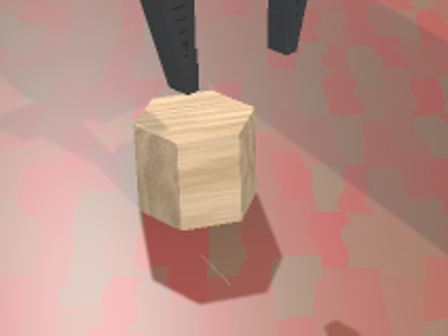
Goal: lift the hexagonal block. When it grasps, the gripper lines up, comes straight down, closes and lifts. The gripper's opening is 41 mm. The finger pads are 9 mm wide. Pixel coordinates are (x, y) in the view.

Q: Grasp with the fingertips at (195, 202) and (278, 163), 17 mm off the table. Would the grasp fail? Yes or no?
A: Yes
